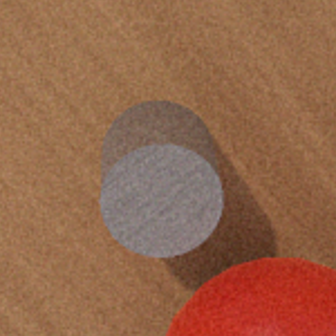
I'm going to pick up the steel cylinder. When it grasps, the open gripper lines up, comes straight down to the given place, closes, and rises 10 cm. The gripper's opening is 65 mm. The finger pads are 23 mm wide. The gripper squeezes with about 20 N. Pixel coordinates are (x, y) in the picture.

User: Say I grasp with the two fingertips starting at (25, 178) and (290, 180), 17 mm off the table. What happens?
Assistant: It's held firmly, and lifts cleanly.
